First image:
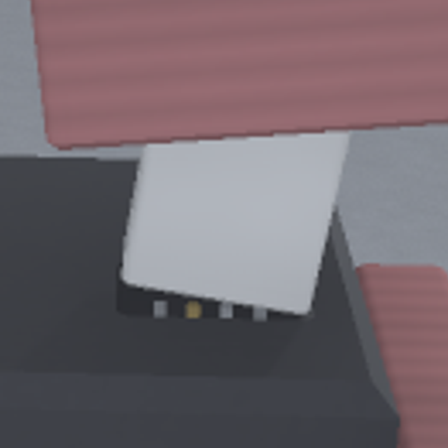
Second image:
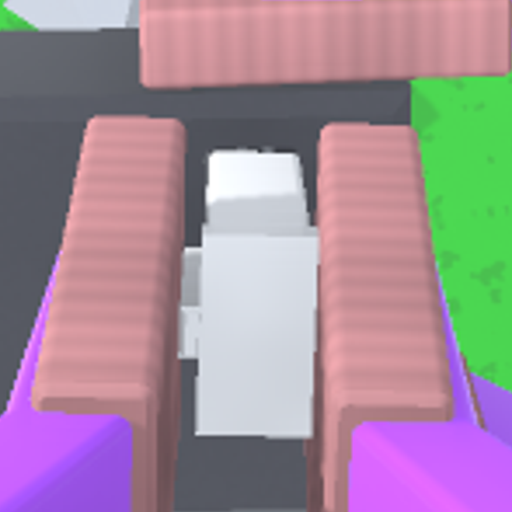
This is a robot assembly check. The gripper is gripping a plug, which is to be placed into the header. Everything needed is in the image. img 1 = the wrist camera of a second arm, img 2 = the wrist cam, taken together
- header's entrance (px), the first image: (212, 290)
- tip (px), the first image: (214, 275)
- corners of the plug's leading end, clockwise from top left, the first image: (125, 234), (304, 265), (309, 319), (119, 286)
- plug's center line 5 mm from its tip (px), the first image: (230, 200)
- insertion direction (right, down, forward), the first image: [-0.03, 0.95, 0.32]
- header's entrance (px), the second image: (253, 221)
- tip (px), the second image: (252, 225)
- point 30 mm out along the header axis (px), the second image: (243, 451)
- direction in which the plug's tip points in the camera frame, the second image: [-0.05, -0.12, 0.99]
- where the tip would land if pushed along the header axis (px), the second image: (252, 220)
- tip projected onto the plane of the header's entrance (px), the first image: (213, 289)
